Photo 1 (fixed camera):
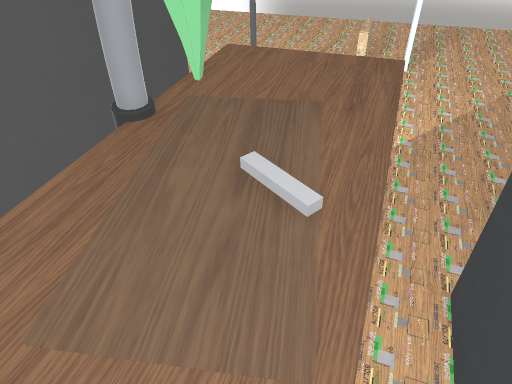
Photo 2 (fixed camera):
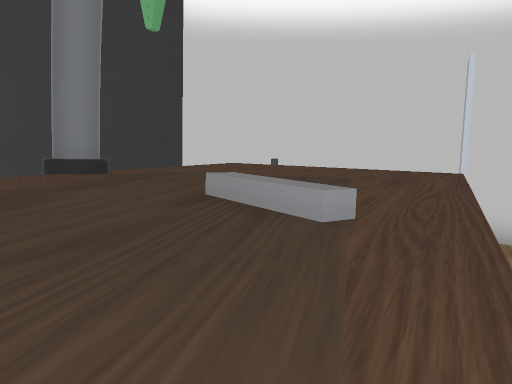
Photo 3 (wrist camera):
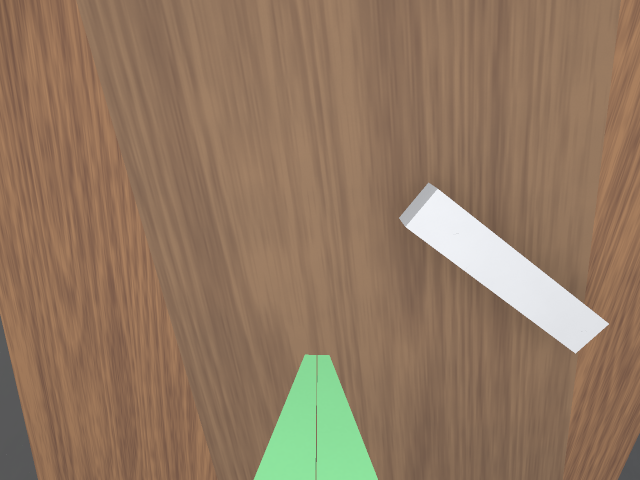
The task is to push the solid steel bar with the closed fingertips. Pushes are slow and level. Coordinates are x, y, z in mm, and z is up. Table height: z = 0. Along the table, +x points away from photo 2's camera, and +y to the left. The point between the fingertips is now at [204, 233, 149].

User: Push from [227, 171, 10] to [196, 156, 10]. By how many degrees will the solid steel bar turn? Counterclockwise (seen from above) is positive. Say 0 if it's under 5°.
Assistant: 0
